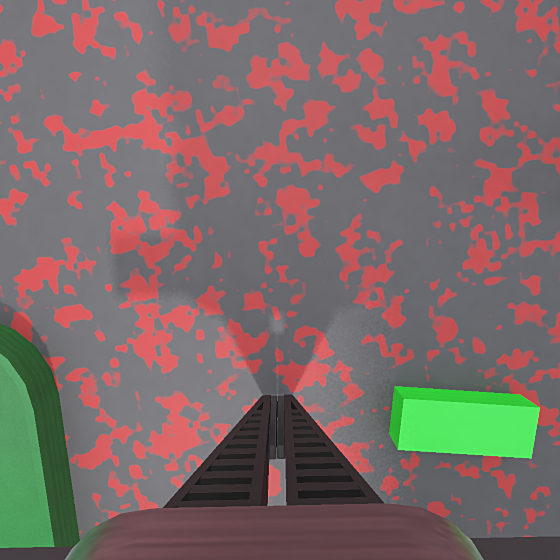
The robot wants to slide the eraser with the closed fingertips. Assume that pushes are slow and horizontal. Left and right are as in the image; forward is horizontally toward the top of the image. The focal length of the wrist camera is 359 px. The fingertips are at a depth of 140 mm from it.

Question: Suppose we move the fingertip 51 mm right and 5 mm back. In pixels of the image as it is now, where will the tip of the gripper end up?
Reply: [409, 414]

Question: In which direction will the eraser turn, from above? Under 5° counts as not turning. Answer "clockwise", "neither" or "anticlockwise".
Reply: neither
